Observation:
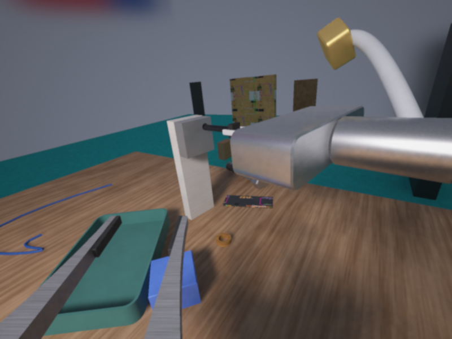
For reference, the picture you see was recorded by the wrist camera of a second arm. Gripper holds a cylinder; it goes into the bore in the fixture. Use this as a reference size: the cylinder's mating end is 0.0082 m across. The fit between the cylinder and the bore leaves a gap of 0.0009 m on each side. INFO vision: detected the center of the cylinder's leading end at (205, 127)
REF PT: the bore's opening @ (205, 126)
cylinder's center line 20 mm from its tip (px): (216, 128)
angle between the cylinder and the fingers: 7°
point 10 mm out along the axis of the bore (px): (209, 127)
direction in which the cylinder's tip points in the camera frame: [-0.78, -0.19, 0.60]
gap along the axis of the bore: 0.8 mm
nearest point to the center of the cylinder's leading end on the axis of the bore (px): (205, 126)
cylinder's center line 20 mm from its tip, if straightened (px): (215, 128)
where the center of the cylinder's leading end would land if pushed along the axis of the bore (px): (205, 127)
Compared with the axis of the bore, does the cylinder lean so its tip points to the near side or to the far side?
near side
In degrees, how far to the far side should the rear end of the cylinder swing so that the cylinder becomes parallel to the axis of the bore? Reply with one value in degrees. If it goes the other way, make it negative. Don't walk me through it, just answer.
-7
